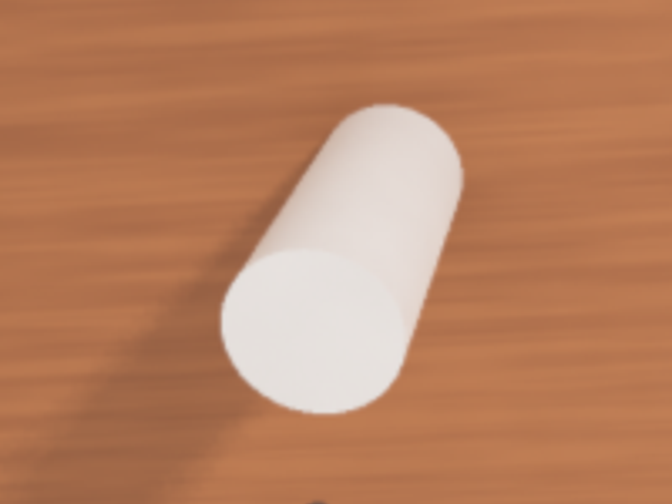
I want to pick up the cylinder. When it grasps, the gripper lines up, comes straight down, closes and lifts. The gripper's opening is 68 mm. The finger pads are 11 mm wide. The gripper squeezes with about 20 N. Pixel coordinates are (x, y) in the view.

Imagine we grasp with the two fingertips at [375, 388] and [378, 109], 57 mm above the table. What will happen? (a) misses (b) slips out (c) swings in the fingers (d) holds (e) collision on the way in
d
